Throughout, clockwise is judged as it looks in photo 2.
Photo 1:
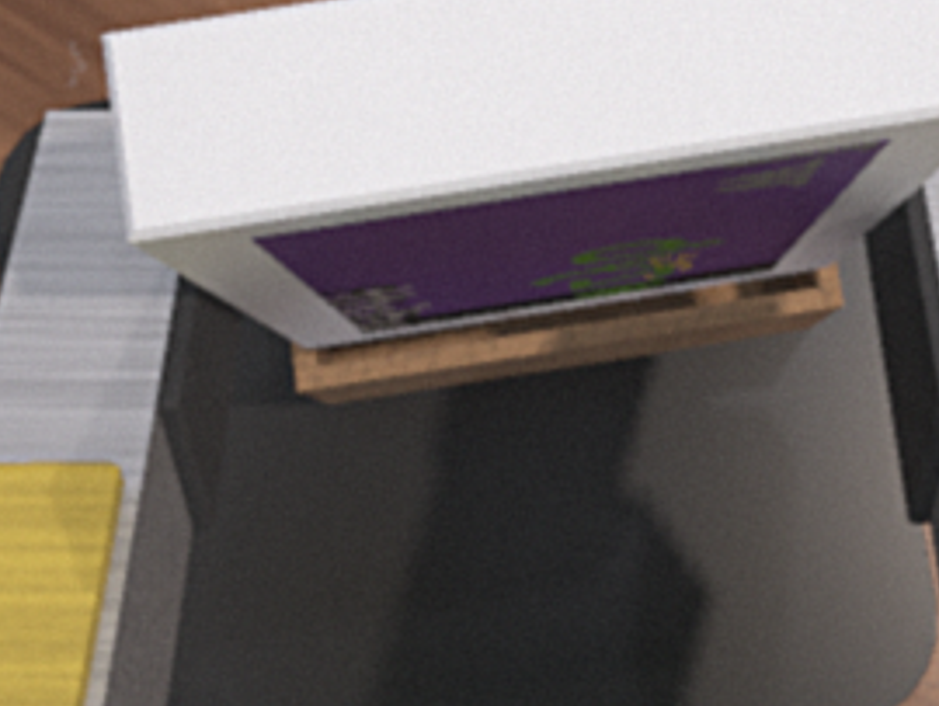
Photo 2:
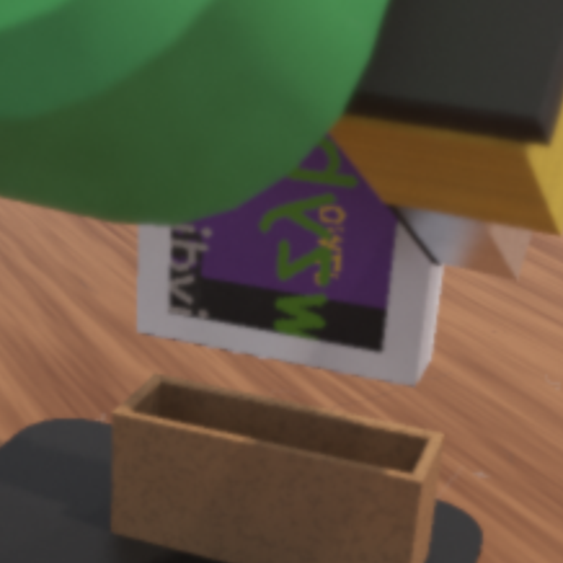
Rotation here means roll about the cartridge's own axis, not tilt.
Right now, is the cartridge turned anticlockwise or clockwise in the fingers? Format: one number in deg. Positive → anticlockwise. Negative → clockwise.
8
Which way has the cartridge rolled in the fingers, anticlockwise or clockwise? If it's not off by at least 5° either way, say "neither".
Anticlockwise
